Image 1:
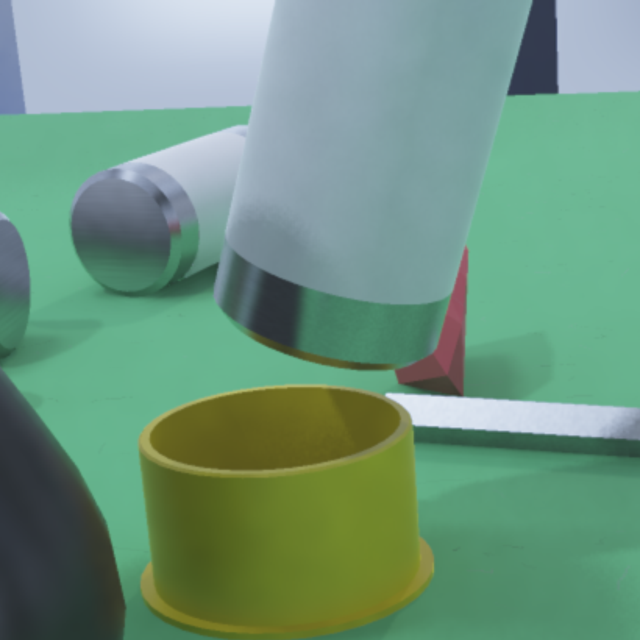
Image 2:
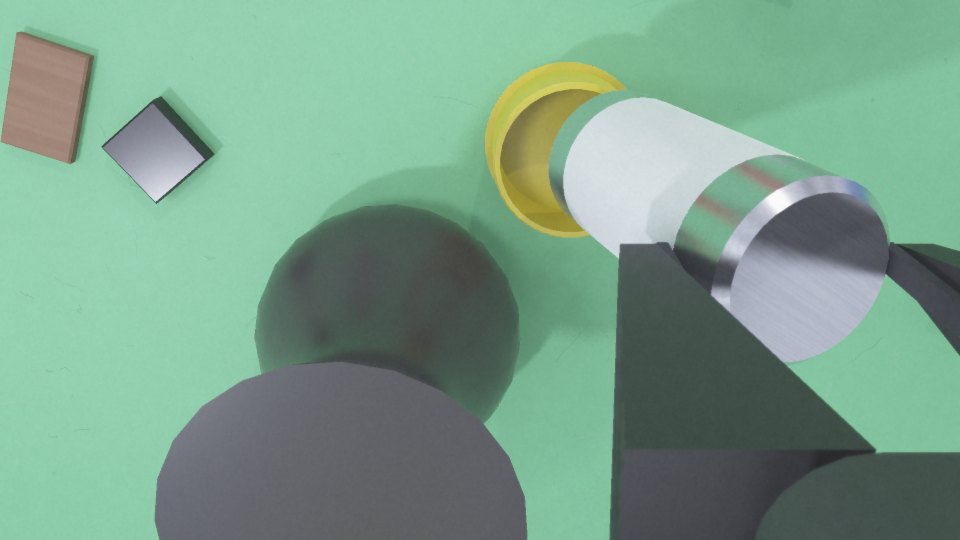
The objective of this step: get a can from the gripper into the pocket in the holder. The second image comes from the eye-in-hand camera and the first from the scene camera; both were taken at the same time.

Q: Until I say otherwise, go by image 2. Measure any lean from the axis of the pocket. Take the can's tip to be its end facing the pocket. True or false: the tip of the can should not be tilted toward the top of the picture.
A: True
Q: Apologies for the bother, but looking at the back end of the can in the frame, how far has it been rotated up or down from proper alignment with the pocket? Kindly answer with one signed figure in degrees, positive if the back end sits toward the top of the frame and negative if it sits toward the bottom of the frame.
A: -3°
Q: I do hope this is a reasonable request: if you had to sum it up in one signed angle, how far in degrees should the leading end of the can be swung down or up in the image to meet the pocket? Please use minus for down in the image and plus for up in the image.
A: -3°
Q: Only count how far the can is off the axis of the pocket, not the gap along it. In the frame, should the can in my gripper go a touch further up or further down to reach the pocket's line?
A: down
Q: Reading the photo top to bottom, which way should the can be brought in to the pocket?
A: Toward the bottom
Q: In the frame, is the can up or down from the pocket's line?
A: It's up from the line in the frame.
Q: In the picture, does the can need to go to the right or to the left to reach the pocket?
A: It needs to go to the left.
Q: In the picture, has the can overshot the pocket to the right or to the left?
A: It has overshot to the right.
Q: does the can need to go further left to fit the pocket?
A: yes
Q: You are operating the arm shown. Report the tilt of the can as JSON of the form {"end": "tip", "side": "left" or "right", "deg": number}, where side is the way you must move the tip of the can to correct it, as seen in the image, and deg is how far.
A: {"end": "tip", "side": "right", "deg": 17}
